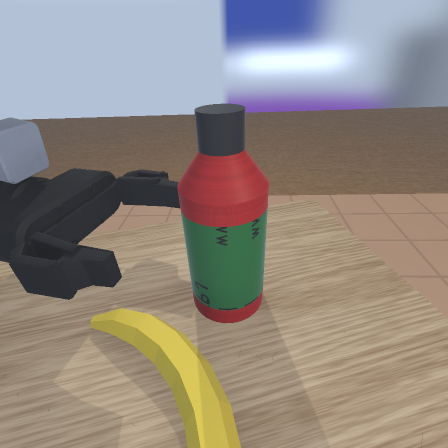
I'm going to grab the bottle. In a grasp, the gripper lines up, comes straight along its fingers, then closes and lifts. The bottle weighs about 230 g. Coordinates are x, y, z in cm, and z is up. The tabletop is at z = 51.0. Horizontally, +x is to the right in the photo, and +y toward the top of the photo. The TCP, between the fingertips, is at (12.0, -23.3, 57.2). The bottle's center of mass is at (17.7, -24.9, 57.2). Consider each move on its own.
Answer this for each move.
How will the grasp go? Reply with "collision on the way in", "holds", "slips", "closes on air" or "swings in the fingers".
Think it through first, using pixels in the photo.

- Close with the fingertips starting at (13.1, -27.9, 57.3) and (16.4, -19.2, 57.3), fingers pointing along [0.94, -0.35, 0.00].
Open fingertips: (154, 264) and (211, 198)
Their height above the table: 6.3 cm
Way in: clear.
Between the pads: nothing. They close 0.3 cm short of it.
Answer: closes on air

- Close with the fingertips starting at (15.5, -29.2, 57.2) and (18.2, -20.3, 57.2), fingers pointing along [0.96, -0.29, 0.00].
Open fingertips: (189, 278) and (231, 204)
Their height above the table: 6.2 cm
Way in: clear.
The fingers overlap it by 2.1 cm from their tips.
Width at the pads: 5.5 cm
Once gripped, the pads press on it about 15° from head-on.
Weight: about 230 g
Center of mass: (225, 235)
The pads can hold that.
Answer: holds
